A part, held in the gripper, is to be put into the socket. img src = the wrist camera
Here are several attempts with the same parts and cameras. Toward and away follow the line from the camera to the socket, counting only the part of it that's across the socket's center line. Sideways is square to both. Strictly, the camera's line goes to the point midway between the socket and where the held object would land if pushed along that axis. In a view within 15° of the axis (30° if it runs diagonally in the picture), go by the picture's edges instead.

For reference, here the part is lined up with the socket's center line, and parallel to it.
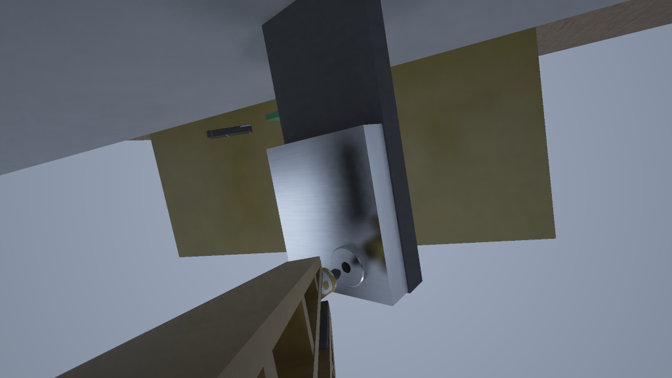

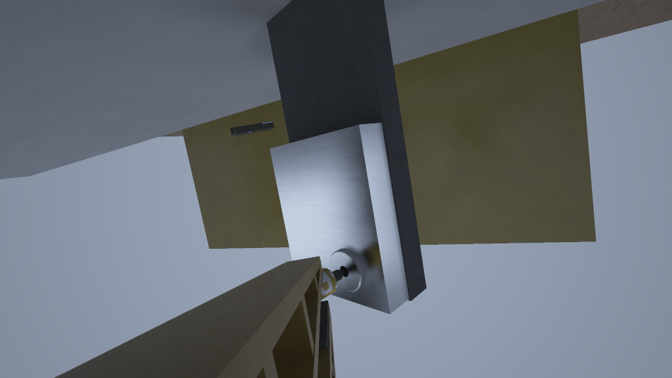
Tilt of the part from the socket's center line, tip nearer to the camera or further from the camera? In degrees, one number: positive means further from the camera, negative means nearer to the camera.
0.0
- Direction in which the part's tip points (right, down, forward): [0.72, -0.20, 0.67]
